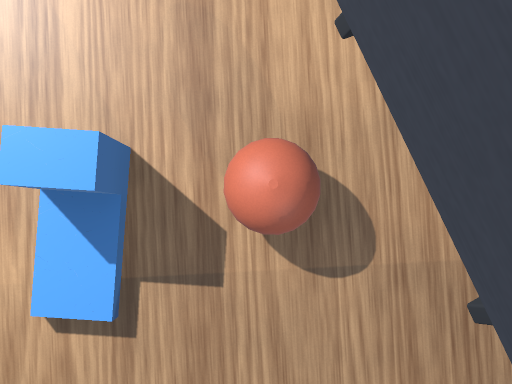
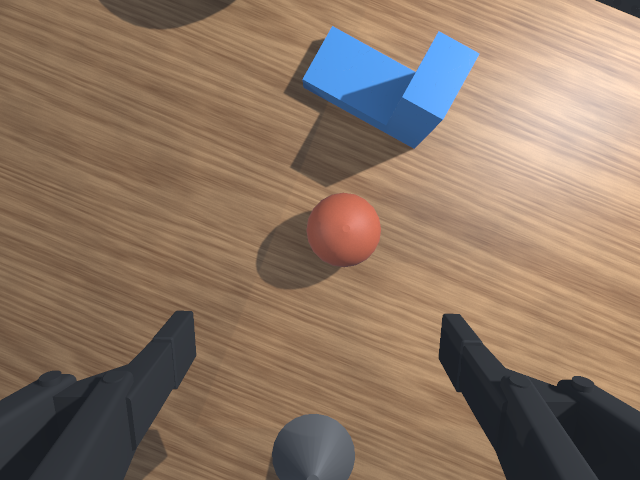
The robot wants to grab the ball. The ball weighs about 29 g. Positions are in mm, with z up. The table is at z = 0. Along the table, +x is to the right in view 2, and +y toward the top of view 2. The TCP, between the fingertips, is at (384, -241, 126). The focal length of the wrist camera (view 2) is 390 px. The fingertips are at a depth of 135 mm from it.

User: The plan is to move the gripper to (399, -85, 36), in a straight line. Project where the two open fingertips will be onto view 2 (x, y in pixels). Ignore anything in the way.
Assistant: (271, 31) and (416, 33)

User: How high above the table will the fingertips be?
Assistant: 36 mm

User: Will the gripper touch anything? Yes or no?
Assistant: Yes
